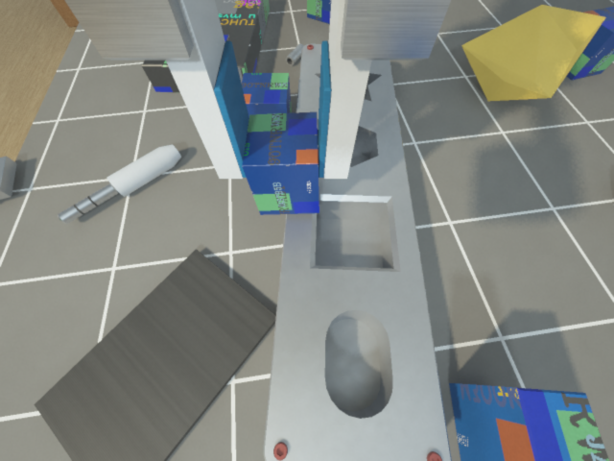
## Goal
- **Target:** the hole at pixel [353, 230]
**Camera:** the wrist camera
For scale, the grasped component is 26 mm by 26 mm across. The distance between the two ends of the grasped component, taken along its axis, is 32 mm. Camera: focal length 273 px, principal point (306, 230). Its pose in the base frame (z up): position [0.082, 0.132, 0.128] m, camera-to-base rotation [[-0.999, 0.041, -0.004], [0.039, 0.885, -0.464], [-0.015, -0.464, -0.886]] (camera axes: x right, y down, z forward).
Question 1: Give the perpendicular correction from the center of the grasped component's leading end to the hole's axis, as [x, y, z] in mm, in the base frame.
[-26.9, 21.0, 0.0]

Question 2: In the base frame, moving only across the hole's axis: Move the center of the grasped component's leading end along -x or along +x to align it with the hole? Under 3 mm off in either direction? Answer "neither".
-x

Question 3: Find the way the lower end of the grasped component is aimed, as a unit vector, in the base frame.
[-0.04, 0.02, -1.00]

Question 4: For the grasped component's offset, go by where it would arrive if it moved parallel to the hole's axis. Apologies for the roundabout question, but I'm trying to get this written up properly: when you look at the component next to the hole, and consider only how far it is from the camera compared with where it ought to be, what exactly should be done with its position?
Move it closer to the camera

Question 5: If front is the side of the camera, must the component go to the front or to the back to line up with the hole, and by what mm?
To the front, 17.9 mm.
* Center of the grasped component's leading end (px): (290, 190)

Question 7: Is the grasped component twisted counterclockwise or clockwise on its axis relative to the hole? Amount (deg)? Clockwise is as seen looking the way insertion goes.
Counterclockwise, 3°

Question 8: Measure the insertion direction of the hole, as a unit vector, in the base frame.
[0.00, 0.00, -1.00]

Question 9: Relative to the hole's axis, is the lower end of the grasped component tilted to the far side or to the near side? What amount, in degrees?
Near side, 1°

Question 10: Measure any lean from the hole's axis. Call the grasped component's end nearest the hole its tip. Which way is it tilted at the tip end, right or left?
right

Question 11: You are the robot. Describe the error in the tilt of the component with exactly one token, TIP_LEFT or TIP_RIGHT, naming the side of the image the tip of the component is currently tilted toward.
TIP_RIGHT
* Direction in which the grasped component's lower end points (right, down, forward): [0.05, 0.48, 0.88]
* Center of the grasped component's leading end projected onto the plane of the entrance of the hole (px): (290, 192)
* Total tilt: 2°
